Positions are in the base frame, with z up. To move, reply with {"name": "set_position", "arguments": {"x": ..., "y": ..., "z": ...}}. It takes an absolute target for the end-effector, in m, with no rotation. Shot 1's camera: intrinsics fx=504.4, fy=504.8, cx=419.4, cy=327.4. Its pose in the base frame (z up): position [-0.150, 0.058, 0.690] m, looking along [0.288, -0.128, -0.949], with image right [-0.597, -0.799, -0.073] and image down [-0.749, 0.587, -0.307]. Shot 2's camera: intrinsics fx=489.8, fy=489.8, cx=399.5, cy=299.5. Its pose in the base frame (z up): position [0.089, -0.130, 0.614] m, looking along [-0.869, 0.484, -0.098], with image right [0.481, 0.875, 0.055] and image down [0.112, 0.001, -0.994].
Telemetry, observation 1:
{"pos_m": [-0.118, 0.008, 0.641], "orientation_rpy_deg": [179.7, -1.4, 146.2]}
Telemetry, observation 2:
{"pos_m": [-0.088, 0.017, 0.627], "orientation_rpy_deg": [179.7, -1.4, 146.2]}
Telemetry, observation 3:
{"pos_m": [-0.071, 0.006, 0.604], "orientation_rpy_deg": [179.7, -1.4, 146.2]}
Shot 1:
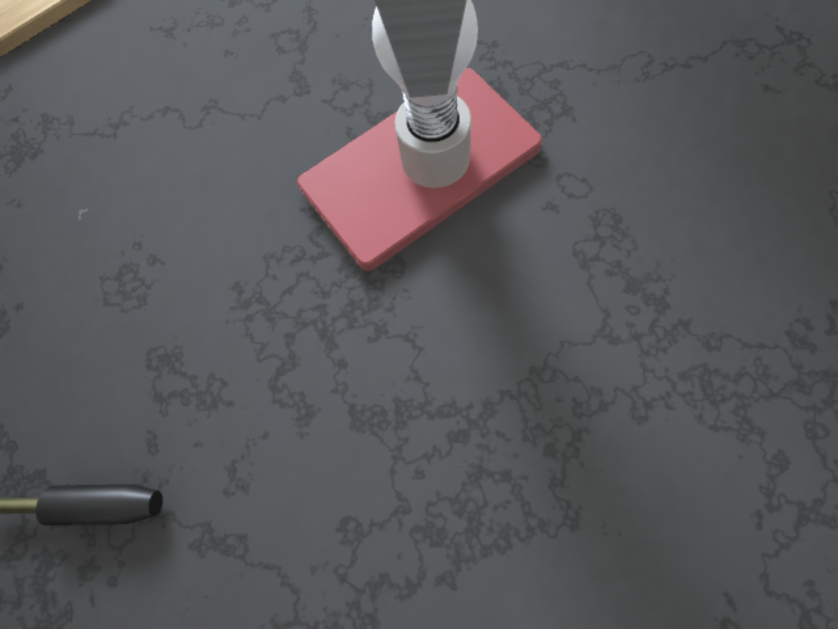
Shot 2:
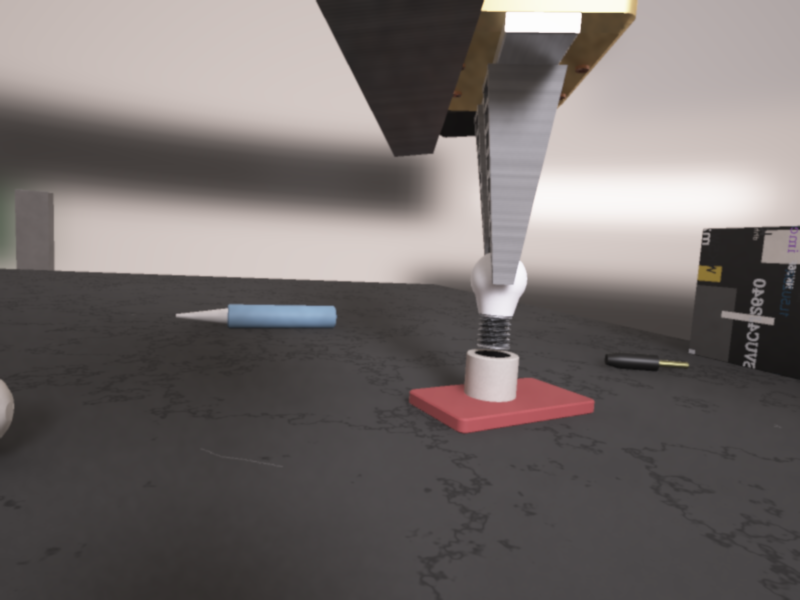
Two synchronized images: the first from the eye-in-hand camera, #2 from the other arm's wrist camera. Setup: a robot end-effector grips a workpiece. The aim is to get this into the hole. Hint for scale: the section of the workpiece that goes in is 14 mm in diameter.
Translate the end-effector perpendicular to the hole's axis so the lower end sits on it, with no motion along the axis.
{"name": "set_position", "arguments": {"x": -0.070, "y": 0.005, "z": 0.604}}
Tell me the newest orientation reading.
[179.7, -1.4, 146.2]
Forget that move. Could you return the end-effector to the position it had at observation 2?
{"name": "set_position", "arguments": {"x": -0.088, "y": 0.017, "z": 0.627}}
